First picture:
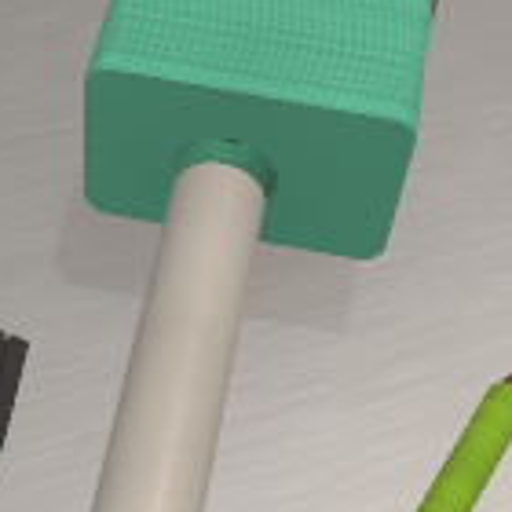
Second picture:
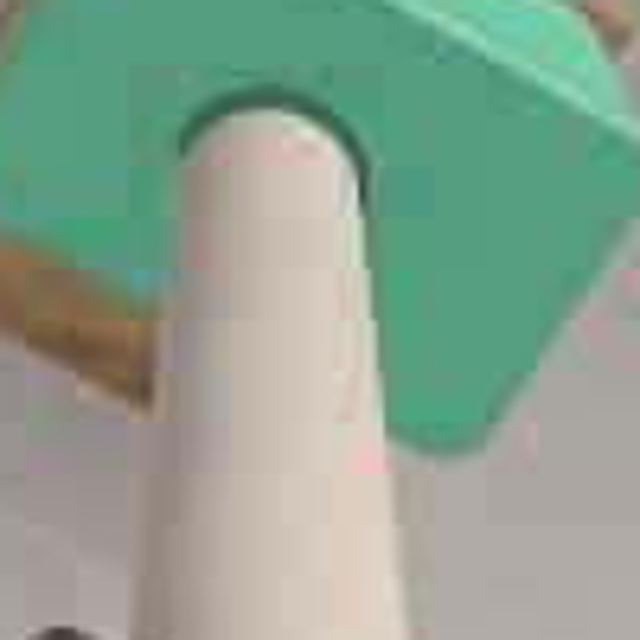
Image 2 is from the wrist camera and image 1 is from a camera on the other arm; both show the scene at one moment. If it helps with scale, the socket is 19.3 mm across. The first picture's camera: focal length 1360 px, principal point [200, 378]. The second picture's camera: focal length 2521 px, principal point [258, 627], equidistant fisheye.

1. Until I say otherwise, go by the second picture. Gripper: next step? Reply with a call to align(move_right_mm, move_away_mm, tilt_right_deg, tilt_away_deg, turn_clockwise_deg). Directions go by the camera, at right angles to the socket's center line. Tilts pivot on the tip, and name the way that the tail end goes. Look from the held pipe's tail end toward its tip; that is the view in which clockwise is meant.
align(0.0, 0.6, 0, 0, 0)
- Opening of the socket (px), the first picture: [224, 178]
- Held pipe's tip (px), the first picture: [218, 196]
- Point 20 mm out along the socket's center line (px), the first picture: [206, 258]
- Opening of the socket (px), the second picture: [265, 186]
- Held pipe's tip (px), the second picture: [265, 197]
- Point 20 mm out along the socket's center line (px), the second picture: [266, 256]
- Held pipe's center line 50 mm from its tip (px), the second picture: [266, 406]
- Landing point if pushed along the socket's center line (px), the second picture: [265, 180]
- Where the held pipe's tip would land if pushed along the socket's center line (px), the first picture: [223, 176]
